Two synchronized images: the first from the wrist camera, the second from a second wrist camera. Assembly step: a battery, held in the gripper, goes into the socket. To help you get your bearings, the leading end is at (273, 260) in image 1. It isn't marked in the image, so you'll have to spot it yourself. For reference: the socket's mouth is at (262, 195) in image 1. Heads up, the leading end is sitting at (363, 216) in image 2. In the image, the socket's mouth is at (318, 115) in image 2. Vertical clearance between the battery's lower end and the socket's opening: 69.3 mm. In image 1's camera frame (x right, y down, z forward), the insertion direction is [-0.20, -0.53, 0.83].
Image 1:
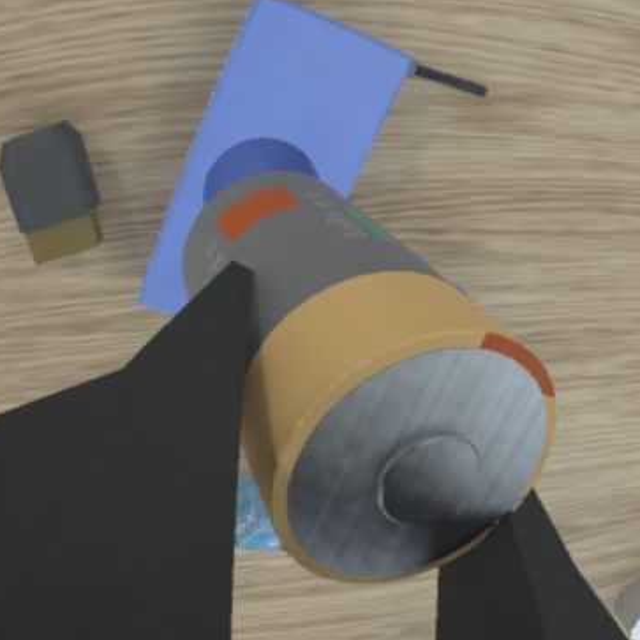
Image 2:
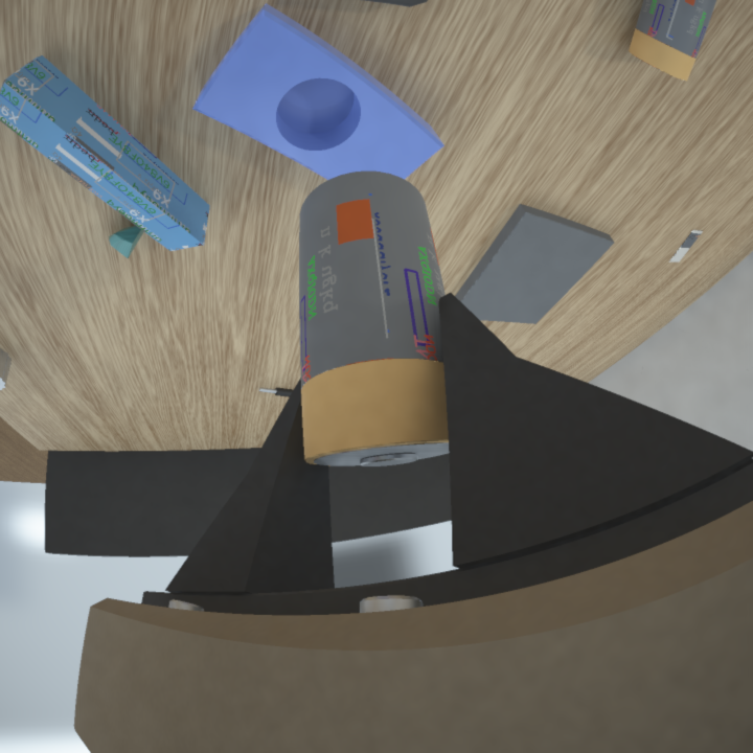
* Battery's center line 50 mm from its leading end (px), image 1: (384, 416)
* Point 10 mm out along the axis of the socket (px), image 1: (264, 204)
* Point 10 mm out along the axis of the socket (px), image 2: (320, 125)
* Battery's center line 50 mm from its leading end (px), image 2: (382, 403)
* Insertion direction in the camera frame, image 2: [-0.20, -0.88, 0.44]
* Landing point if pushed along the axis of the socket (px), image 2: (332, 113)
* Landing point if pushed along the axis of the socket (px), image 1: (254, 178)
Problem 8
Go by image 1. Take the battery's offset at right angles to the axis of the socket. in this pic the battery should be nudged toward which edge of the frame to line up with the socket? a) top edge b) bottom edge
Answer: b
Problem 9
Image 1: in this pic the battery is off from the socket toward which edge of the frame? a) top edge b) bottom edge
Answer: a
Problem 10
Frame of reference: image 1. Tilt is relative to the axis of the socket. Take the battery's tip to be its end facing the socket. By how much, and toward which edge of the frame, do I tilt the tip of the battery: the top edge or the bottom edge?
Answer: 3° toward the bottom edge
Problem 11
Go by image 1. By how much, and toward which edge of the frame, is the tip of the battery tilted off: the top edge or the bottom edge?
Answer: 3° toward the top edge
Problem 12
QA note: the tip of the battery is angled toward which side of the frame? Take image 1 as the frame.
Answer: Left
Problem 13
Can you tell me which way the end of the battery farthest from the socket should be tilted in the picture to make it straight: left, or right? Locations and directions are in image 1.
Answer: Left
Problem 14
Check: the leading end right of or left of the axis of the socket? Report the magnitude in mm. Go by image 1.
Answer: Left, 2 mm
